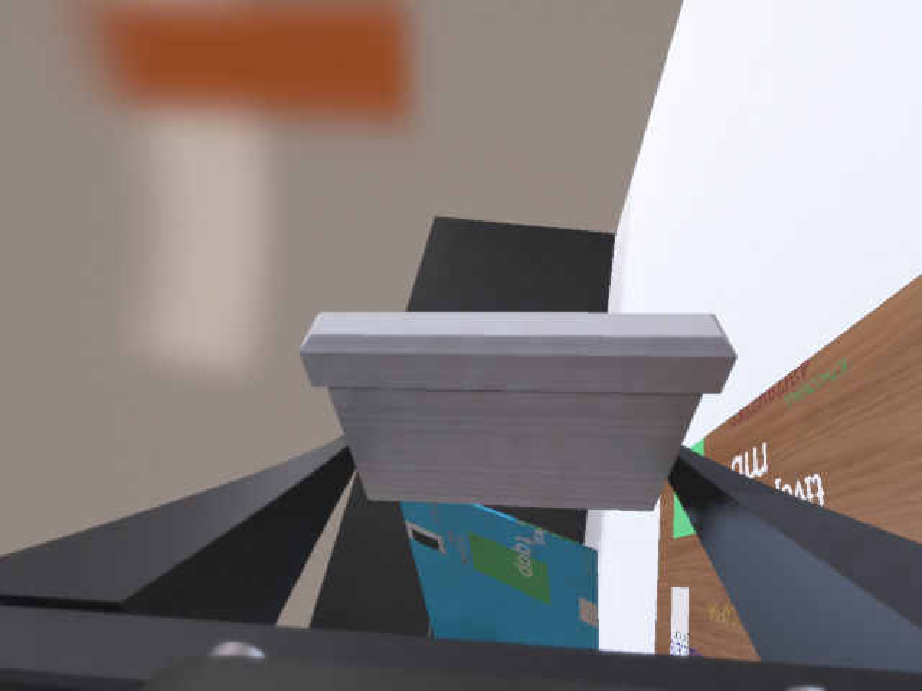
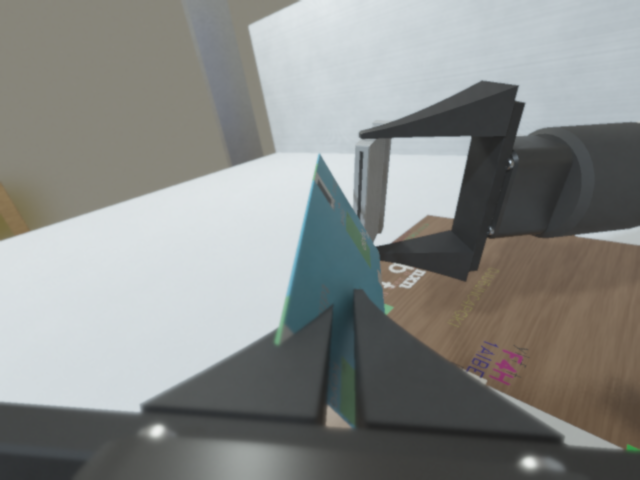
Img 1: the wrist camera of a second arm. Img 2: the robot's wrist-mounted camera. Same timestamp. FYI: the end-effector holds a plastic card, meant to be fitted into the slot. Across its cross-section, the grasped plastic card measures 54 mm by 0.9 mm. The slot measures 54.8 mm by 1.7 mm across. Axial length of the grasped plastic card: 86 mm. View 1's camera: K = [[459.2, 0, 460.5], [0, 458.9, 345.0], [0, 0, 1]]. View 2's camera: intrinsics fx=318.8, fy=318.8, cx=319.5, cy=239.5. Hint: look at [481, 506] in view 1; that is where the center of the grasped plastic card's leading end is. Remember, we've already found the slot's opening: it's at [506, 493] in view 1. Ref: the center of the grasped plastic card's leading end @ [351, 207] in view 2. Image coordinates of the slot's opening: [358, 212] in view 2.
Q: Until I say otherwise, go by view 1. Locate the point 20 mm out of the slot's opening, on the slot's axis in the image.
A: [506, 537]
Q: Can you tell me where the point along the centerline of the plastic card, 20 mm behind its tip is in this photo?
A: [490, 567]
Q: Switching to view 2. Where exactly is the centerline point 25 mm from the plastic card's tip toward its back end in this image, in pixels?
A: [351, 243]
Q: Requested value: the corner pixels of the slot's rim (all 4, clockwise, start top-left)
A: [359, 152], [363, 153], [358, 261], [355, 260]
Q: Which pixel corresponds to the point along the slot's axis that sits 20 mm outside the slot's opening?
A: [345, 233]
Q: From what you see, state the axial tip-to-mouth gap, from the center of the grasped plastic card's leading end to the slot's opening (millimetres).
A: 8.2
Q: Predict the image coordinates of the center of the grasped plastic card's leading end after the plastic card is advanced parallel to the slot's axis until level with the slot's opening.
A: [356, 200]
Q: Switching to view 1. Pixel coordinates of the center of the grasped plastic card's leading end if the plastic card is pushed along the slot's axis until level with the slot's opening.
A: [480, 487]
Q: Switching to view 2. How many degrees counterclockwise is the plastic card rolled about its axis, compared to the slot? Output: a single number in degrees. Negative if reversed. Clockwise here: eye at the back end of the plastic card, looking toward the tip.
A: +27.6
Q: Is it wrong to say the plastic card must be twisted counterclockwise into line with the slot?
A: Yes
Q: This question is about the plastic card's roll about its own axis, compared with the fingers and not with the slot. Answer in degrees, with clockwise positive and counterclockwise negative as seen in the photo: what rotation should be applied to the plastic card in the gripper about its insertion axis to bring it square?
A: +28.9°
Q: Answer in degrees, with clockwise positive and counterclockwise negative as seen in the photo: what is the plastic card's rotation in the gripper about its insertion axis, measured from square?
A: -28.9°
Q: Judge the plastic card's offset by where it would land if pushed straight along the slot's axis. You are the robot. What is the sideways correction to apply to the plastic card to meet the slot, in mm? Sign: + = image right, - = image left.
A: +1.4 mm
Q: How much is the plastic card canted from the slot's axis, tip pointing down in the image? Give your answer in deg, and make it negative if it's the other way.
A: -5.3
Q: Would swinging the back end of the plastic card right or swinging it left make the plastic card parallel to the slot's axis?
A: Left
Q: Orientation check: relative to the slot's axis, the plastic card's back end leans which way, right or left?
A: Right
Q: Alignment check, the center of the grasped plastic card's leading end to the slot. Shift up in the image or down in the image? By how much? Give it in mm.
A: 5.7 mm down
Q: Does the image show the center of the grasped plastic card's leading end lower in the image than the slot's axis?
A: No
